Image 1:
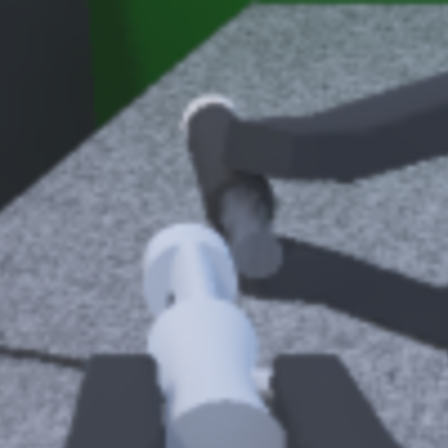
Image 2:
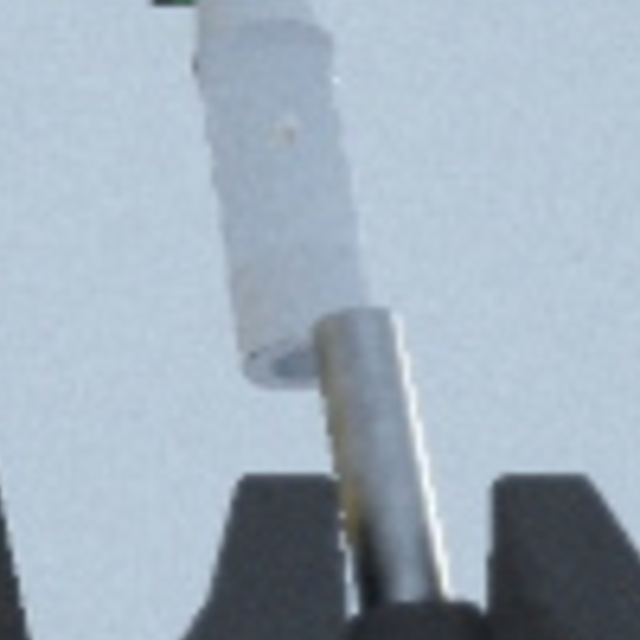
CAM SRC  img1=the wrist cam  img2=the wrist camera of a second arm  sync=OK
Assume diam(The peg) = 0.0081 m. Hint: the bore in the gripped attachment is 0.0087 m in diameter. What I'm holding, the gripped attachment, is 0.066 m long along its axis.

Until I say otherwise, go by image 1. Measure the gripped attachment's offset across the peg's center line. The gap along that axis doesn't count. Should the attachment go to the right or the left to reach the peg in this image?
The right
